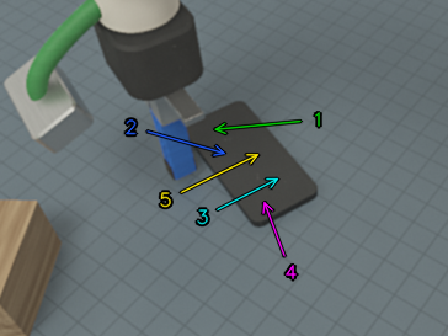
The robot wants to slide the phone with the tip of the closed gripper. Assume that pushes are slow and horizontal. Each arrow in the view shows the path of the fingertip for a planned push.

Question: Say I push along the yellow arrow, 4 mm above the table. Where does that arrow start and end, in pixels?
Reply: From (181, 192) to (257, 154)

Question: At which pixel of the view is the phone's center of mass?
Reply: (248, 159)

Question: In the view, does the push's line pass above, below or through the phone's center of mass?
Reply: Through it

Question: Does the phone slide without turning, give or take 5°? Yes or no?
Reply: Yes
